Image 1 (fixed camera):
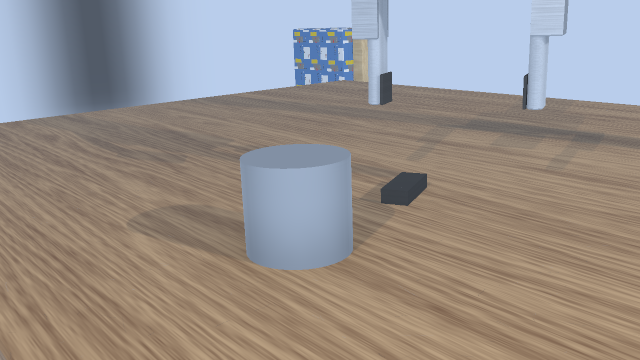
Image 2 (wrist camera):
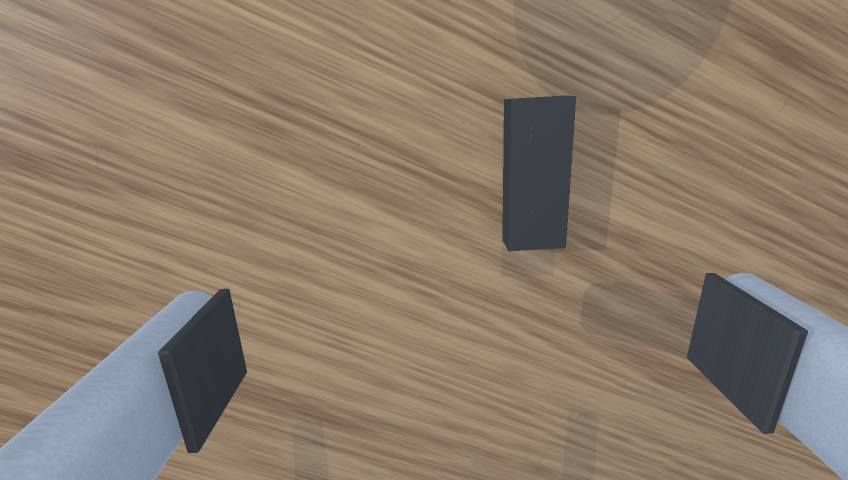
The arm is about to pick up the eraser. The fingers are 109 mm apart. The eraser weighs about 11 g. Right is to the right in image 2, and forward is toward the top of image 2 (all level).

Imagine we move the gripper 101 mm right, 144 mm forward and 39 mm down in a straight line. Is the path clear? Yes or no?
No
